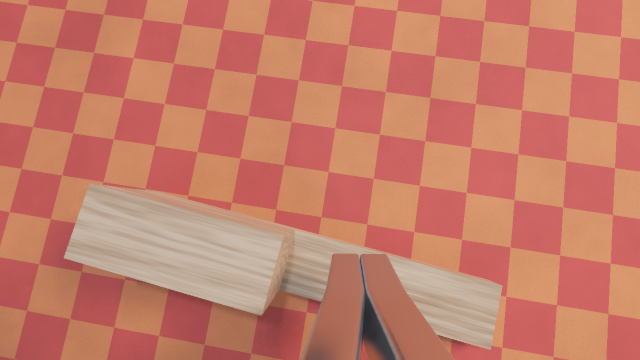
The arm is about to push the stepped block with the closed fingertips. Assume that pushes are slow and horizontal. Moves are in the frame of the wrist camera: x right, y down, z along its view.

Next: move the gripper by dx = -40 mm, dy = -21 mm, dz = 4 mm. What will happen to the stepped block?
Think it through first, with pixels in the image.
The push goes from (358, 280) to (250, 220).
In the image, it goes mostly left.
The center of mass is at (248, 252). Projected to the push's height, it's at (235, 258).
The push's line passes above the center of mass.
Pushing left, above the center of mass, turns it counterclockwise.
Answer: It slides, and turns counterclockwise by about 10° (seen from above).
